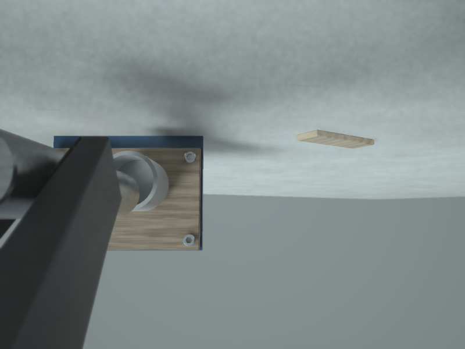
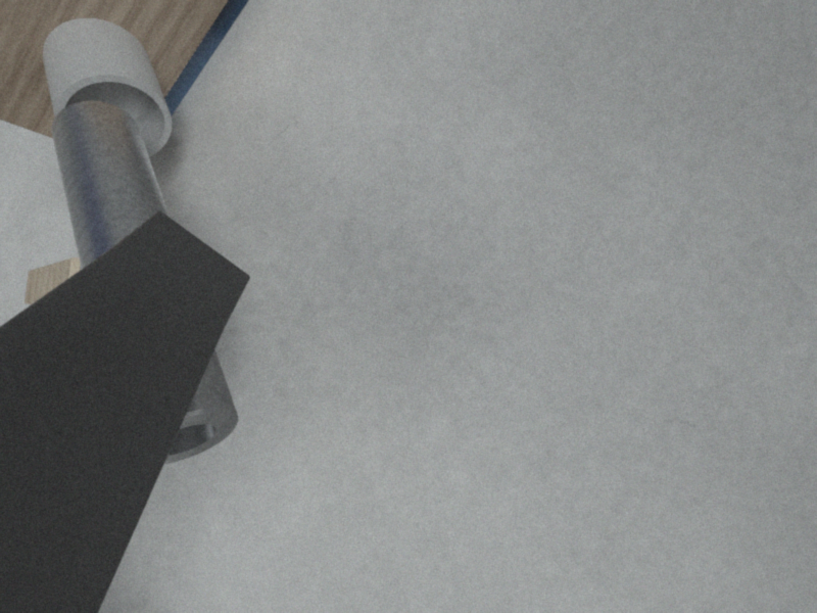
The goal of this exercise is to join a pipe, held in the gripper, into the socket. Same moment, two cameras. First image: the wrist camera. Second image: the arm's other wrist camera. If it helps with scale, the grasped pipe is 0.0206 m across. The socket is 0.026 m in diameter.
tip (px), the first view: (117,194)
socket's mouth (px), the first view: (127,180)
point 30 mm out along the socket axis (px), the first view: (105,174)
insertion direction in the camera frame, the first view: [0.00, 0.10, 1.00]
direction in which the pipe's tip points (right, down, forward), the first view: [0.01, 0.10, 0.99]
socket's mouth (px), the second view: (116,122)
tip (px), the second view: (98,135)
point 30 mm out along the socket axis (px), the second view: (137,191)
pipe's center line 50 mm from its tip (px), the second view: (137,272)
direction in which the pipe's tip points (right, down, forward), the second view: [-0.45, -0.78, 0.44]
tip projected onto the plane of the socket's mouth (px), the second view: (91,108)
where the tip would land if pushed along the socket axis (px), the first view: (125,195)
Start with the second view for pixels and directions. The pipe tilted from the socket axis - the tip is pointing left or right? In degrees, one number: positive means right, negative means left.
-1
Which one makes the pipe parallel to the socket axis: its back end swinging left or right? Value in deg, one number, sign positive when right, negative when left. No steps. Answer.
-1
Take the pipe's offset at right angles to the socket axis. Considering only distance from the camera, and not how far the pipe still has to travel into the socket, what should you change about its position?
Move it farther from the camera
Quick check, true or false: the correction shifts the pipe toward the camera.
False
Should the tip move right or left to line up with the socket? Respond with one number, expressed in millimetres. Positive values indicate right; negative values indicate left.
5
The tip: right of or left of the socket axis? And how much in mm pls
left, 5 mm
